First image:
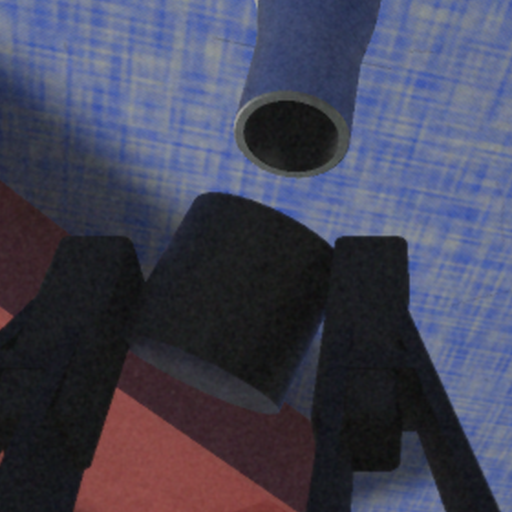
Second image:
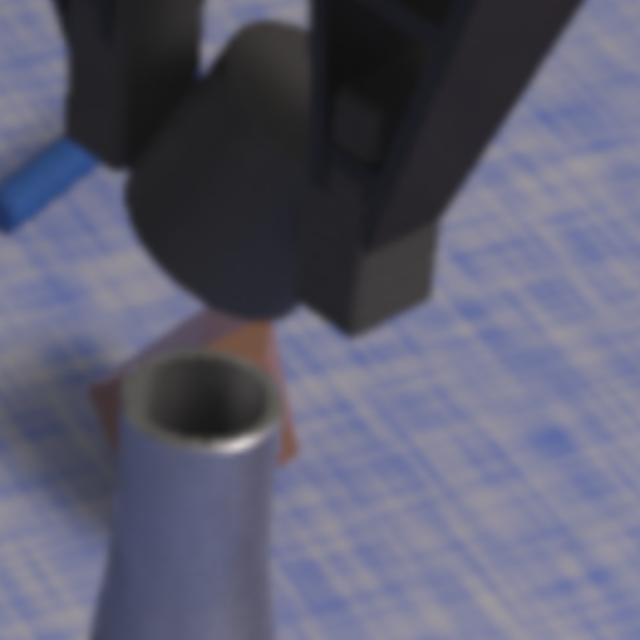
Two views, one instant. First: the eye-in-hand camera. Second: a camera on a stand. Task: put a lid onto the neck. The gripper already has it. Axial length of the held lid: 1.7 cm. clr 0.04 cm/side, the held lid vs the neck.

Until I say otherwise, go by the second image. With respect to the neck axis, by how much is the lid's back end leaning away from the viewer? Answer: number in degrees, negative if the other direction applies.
-3

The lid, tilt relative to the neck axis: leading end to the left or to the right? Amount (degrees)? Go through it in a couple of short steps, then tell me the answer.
Leading end at x=214, y=240
10 mm back along its center line: x=277, y=159
If it were straight, that would be at x=222, y=140
The difference has a component of 57.0 px to the right
At about 11.93 px/mm, that's 57.0 / 11.93 = 4.8 mm
Its back end leans asin(4.8 / 10) = 29° that way, so its leading end points to the left
Final answer: Left, 29°

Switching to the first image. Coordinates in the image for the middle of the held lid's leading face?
x=271, y=236

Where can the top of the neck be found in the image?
x=291, y=137

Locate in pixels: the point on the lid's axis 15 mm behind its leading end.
x=205, y=359

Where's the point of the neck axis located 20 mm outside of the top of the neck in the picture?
x=266, y=257

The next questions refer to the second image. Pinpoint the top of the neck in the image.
x=202, y=397

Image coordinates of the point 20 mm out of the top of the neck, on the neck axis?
x=217, y=208

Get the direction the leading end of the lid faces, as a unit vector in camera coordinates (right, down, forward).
[-0.49, 0.52, 0.70]

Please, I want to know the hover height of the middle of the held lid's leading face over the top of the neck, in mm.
16.8 mm

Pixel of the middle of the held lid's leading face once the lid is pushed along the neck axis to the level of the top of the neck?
x=201, y=397

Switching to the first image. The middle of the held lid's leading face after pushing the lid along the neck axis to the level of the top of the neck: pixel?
x=291, y=137

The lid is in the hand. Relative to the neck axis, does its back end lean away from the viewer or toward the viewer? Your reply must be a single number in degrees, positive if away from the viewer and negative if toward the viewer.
24
